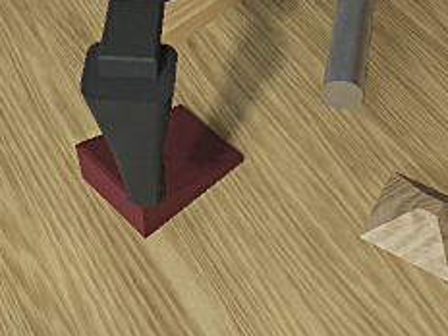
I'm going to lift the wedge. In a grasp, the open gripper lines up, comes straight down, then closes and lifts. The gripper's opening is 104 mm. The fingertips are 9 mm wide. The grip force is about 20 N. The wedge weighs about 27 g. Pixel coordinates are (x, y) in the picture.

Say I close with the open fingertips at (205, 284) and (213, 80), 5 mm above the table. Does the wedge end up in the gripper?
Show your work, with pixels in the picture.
Way in: clear.
The fingers overlap it by 7 mm from their tips.
They meet a corner or a slope.
That's too steep for friction to hold.
Answer: No.
